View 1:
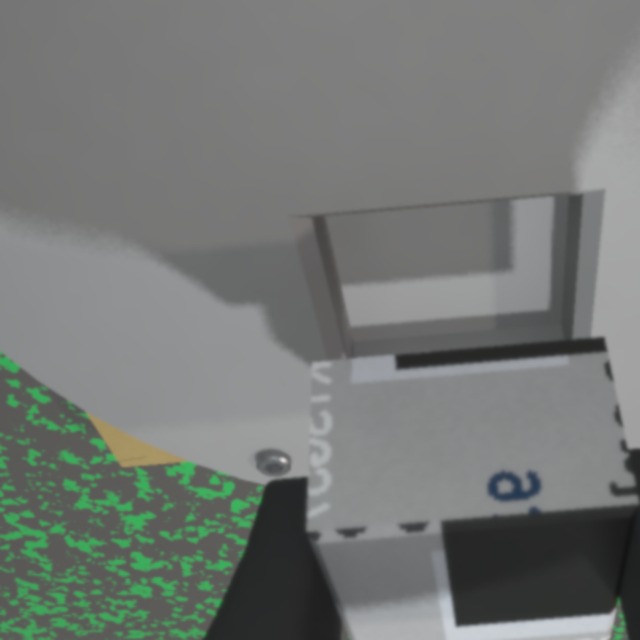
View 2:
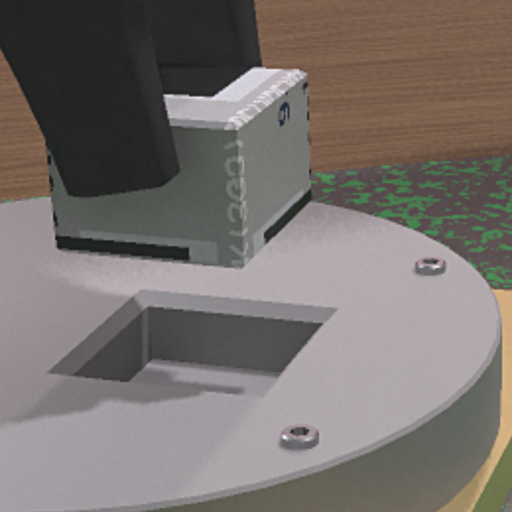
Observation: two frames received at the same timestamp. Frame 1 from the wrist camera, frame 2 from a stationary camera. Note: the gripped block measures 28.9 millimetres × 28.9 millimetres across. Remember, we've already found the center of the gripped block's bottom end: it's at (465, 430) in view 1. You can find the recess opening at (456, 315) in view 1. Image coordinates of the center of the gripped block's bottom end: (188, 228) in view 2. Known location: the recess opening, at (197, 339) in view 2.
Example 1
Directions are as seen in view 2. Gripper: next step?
It's lined up and straight, so slide it straight in.
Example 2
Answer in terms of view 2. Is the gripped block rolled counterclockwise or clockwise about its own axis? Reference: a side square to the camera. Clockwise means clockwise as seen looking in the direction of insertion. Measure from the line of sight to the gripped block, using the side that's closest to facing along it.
clockwise
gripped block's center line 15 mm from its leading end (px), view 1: (475, 546)
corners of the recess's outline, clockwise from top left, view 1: (310, 229), (585, 205), (571, 384), (353, 402)
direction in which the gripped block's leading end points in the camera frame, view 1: [-0.07, -0.84, 0.54]
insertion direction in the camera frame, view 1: [-0.07, -0.84, 0.54]
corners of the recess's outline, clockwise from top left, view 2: (64, 369), (146, 294), (322, 311), (255, 390)
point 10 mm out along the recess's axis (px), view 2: (193, 278)
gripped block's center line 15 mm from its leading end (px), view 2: (181, 130)
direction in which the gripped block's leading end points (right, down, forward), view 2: [0.03, 0.90, 0.44]
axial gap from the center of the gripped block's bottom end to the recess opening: 18.0 mm
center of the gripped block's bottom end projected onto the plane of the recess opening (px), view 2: (196, 339)
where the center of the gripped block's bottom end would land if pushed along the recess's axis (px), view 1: (455, 315)
